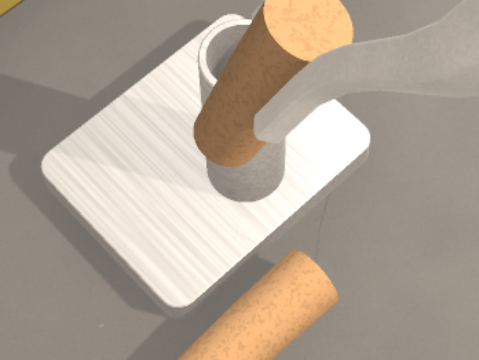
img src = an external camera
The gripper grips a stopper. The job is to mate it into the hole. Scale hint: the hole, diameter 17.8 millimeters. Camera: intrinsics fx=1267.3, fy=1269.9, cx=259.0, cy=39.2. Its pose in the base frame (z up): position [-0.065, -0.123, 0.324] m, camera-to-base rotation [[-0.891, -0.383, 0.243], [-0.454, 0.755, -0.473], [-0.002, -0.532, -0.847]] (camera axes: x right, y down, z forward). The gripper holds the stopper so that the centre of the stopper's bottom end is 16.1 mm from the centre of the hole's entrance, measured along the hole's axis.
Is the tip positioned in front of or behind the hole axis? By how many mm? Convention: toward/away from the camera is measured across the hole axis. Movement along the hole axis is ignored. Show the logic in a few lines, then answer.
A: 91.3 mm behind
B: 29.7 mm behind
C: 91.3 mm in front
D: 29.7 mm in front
Tip at (225, 136), hole at (243, 56)
Gap along the axis ≈ 16.1 mm
Pushed straight in, it lands at (227, 170)
Its miss has a component of 113.1 px toward the viewer
Scale that way ≈ 3.81 px/mm
Offset = 113.1 / 3.81 = 29.7 mm
Answer: D

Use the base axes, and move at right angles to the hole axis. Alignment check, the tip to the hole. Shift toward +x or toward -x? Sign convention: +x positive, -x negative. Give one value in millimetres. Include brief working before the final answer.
Move to the right ≈ 4.6 mm, along [-0.87, -0.49, 0.00]
Move away from the viewer ≈ 29.7 mm, along [0.49, -0.87, 0.00]
x: 4.6 × -0.87 + 29.7 × 0.49 = 10.6 mm
Answer: 10.6

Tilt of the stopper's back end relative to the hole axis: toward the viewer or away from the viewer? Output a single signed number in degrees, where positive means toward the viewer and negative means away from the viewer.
-1

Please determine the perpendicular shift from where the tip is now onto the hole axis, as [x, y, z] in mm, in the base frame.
[10.6, -28.1, 0.0]

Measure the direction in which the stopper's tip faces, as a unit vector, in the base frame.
[0.31, 0.19, -0.93]

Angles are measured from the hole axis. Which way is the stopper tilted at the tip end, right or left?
Left

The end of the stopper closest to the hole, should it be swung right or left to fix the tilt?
It should be swung right.

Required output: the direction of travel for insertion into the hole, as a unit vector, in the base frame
[0.00, 0.00, -1.00]

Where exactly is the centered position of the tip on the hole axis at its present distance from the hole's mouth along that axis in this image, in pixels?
(242, 18)

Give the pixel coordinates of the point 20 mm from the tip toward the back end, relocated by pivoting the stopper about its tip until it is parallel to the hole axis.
(223, 89)
